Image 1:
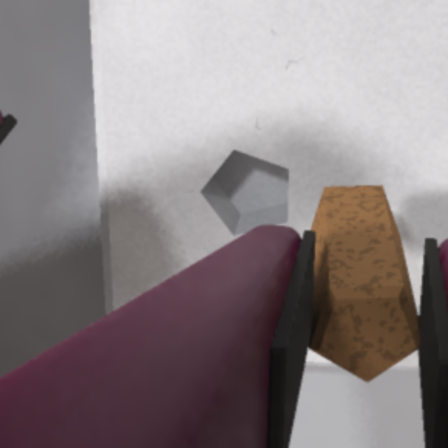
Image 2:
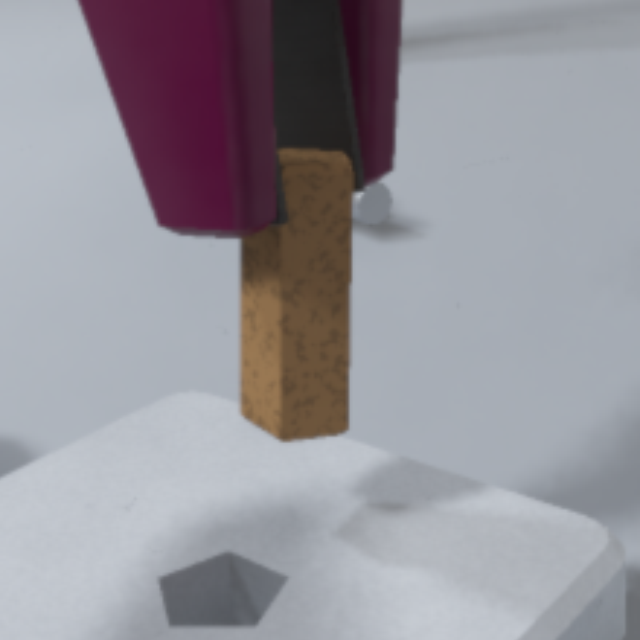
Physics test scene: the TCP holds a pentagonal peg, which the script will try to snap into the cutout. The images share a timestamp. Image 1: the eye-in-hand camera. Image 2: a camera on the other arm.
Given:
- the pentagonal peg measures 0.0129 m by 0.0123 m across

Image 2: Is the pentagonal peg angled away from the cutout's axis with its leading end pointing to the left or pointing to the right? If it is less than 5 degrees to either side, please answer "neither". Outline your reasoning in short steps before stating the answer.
Leading end at [299, 422]
30 mm back along its center line: [301, 164]
If it were straight, that would be at [286, 167]
The difference has a component of 15.8 px to the right
At about 9.14 px/mm, that's 15.8 / 9.14 = 1.7 mm
Its tail end leans asin(1.7 / 30) = 3° that way, so its leading end points to the left
=> neither

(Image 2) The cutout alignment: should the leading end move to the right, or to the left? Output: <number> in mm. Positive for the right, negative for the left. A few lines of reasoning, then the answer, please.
Leading end at [299, 422], cutout at [220, 590]
Gap along the axis ≈ 12.1 mm
Pushed straight in, it lands at [303, 518]
Its miss has a component of 87.3 px to the right
Scale that way ≈ 9.04 px/mm
Offset = 87.3 / 9.04 = 9.7 mm
=> -9.7

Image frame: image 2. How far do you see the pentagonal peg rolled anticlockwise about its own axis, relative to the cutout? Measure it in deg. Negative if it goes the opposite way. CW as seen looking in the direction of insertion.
21

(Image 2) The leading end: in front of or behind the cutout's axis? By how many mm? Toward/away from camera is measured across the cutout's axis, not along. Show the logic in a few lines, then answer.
Image 2: leading end at [299, 422], cutout at [220, 590]
Image 1: leading end at [353, 219], cutout at [248, 194]
Let g be the gap along the axis, d the offset away from image 2's camera, and s the offset to the right in image 2
s ≈ 9.7 mm
In image 2 it looks 17.0 mm out along the axis: 0.84 g + 0.54 d - 0.02 s = 17.0
In image 1 it looks -1.0 mm out along the axis: 0.38 g - 0.79 d + 0.48 s = -1.0
Solving: g = 12.1 mm, d = 13.0 mm
=> 13.0 mm behind

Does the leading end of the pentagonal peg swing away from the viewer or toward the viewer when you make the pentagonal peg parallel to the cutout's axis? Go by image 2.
away

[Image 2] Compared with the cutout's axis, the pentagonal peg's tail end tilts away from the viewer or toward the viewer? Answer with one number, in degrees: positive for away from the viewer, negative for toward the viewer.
2

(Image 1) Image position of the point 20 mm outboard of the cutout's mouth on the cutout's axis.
[231, 249]

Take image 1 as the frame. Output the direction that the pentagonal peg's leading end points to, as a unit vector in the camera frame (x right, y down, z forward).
[-0.04, -0.38, 0.93]

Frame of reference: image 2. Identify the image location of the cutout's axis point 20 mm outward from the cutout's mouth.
[208, 413]

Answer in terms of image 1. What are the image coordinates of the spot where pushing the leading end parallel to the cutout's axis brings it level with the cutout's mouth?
[354, 188]
